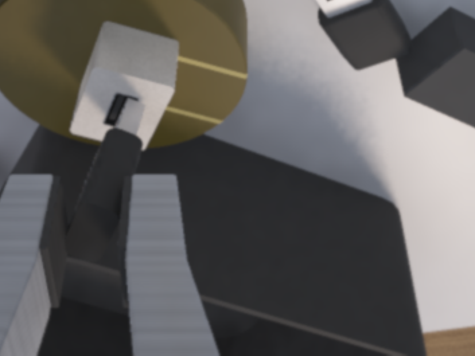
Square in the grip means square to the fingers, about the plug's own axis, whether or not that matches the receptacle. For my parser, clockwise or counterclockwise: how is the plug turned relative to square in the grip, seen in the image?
clockwise

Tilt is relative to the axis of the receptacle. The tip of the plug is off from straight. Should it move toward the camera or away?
toward

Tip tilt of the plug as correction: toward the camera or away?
As correction, the tip should be tilted 9° toward the camera.

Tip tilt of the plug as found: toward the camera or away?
As found, the tip is tilted 9° away from the camera.

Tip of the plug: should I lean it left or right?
Left.

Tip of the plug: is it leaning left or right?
Right.

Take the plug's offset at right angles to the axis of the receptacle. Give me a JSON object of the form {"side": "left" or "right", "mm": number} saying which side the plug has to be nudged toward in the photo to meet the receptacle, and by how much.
{"side": "left", "mm": 2}

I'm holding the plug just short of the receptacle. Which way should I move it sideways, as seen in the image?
Left.

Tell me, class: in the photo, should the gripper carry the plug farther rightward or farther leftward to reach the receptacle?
It should carry it farther leftward.
